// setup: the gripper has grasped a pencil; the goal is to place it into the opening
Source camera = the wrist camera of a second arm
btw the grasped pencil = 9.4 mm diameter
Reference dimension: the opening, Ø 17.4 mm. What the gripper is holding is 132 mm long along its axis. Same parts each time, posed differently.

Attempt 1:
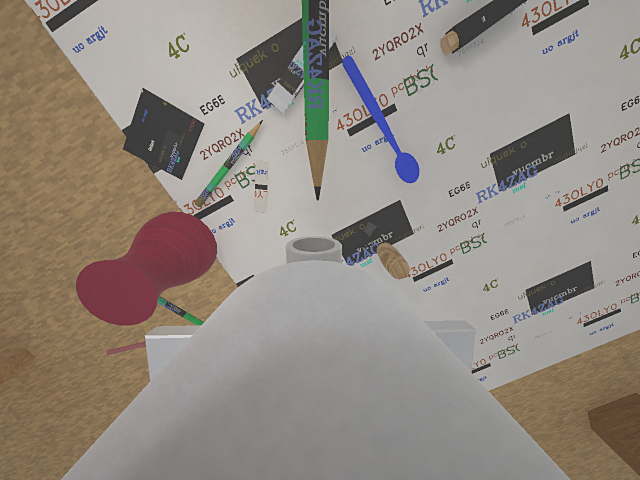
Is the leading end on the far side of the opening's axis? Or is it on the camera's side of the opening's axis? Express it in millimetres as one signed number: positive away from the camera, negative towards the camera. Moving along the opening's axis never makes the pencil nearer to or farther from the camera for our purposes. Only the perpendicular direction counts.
0.4
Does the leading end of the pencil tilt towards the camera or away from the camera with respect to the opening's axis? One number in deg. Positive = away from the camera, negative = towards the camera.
1
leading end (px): [317, 200]
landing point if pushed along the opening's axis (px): [317, 243]

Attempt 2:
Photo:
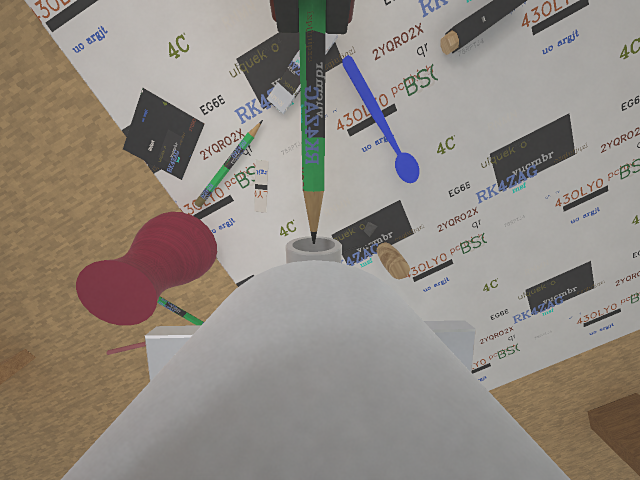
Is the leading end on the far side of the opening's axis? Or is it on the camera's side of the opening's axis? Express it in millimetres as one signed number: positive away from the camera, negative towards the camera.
0.0
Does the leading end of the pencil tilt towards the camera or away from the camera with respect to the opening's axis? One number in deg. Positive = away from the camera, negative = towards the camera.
0
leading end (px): [313, 243]
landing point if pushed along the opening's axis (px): [313, 244]

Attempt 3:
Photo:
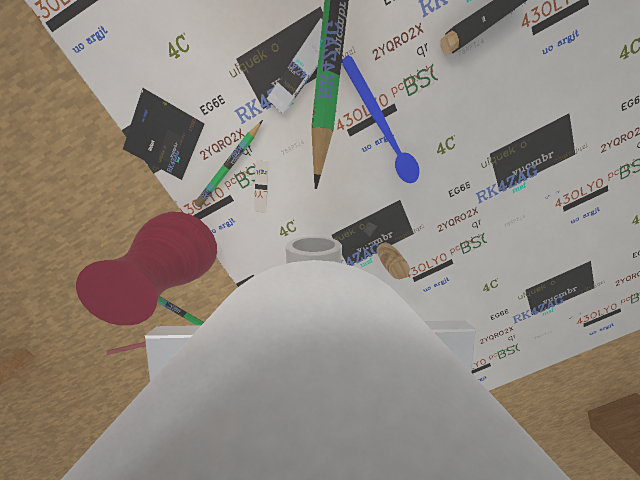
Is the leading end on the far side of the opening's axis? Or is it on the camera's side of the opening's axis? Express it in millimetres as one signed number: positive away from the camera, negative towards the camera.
1.6
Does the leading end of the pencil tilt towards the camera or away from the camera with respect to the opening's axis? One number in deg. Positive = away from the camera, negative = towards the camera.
-9
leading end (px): [315, 188]
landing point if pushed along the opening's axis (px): [316, 243]

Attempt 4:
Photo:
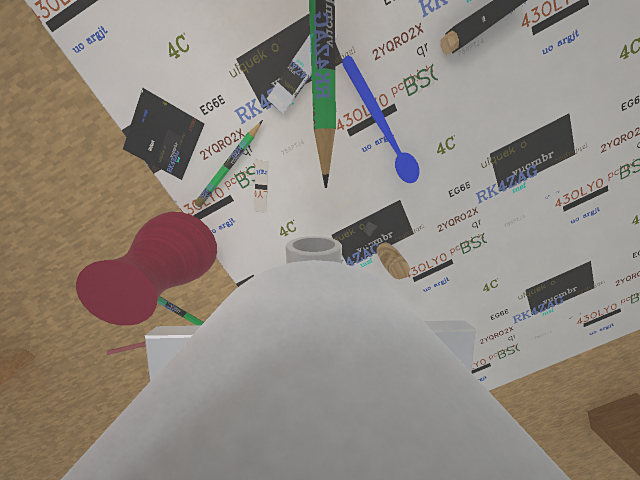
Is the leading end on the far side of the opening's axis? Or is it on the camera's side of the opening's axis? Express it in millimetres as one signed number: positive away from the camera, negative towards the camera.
5.4
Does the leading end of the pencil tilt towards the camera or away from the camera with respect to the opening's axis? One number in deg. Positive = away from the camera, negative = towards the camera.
0
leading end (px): [325, 187]
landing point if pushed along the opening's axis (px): [325, 240]

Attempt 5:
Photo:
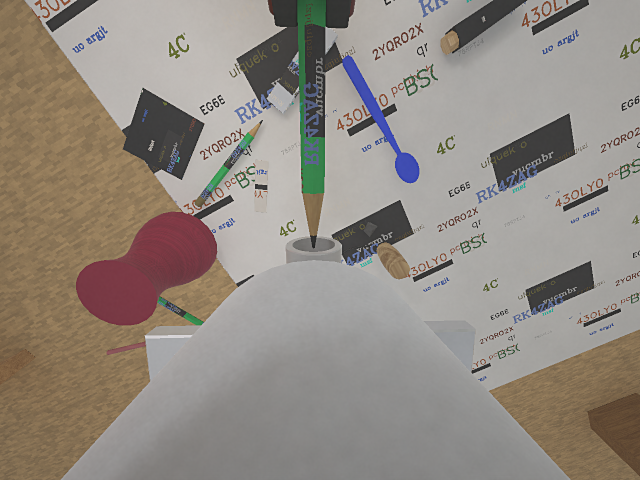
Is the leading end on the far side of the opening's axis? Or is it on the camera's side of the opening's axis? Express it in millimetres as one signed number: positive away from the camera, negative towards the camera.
-4.7
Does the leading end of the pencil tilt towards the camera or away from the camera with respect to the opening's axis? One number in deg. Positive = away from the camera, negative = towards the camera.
0
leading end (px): [313, 247]
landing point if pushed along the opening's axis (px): [313, 248]

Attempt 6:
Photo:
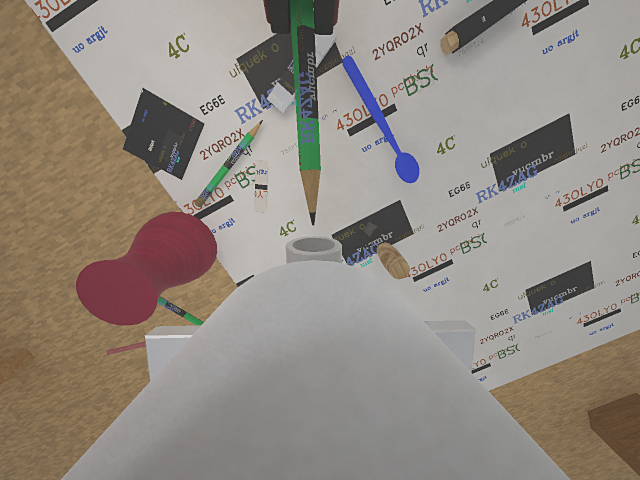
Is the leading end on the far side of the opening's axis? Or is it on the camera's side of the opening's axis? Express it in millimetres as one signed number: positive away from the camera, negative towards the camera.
2.1
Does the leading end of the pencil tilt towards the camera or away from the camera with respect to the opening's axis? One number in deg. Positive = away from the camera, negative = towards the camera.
-10
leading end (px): [313, 225]
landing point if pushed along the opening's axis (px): [313, 242]

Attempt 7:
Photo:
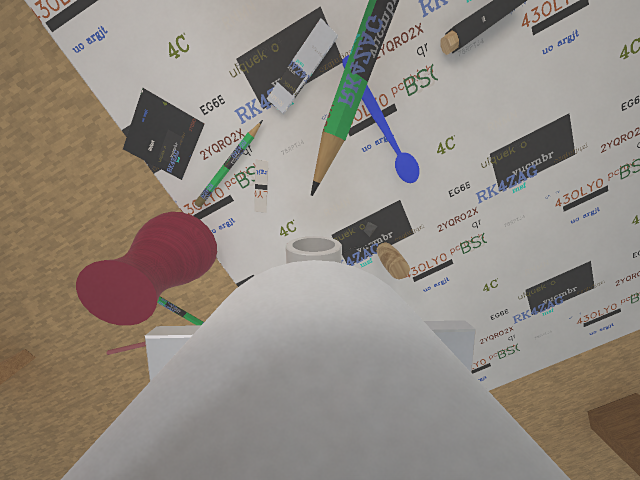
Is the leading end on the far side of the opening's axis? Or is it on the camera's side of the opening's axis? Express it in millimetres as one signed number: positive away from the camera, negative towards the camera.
-4.6
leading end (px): [311, 195]
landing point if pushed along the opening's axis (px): [312, 248]

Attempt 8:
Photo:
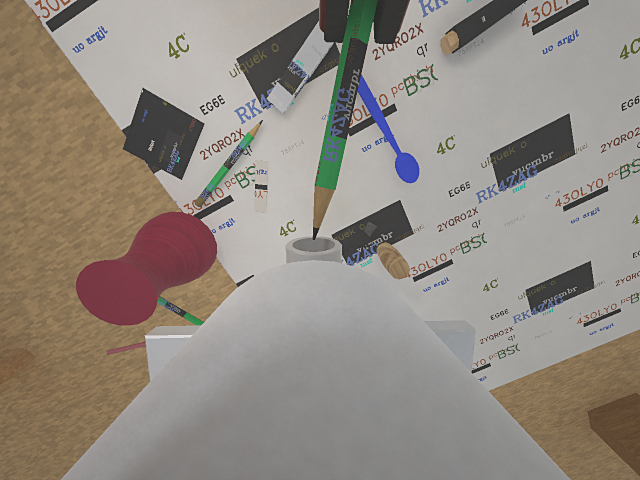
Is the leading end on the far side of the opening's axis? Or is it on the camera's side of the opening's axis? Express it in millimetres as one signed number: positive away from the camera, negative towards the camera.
1.2
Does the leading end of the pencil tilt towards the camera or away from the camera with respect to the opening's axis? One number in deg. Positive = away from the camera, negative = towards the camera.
-3
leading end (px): [313, 239]
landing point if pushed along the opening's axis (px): [313, 243]
